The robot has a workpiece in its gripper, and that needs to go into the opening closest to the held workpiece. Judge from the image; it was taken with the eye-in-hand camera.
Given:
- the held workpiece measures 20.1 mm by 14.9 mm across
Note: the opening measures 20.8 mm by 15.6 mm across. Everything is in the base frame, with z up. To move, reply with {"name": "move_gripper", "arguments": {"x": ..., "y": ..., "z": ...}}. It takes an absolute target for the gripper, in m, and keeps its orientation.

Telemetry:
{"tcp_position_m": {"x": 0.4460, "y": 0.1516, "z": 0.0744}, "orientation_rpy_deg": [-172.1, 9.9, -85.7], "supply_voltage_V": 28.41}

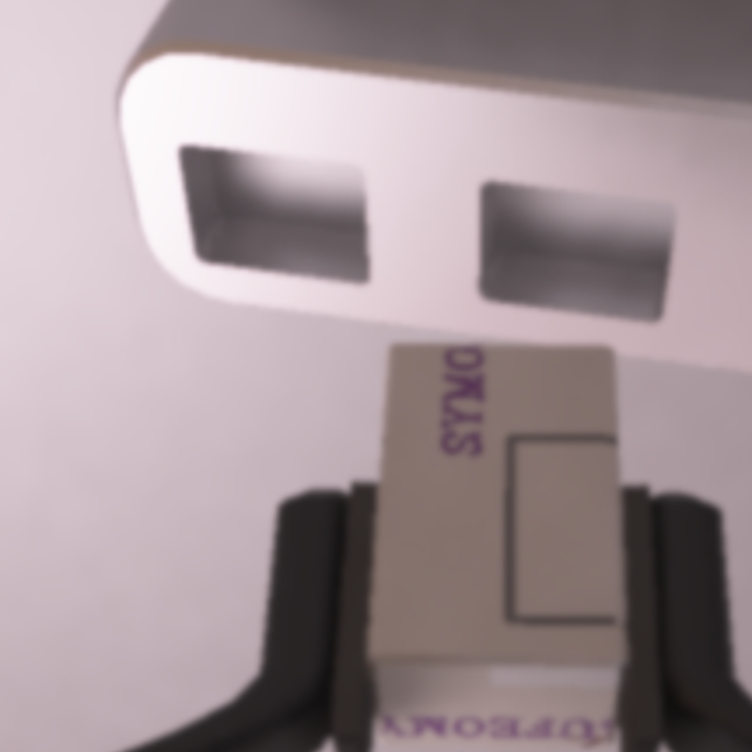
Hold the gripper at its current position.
{"name": "move_gripper", "arguments": {"x": 0.4460, "y": 0.1516, "z": 0.0744}}
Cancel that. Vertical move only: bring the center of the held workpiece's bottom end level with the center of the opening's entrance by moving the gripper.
{"name": "move_gripper", "arguments": {"x": 0.4460, "y": 0.1516, "z": 0.0441}}
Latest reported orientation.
[-172.1, 9.9, -85.7]
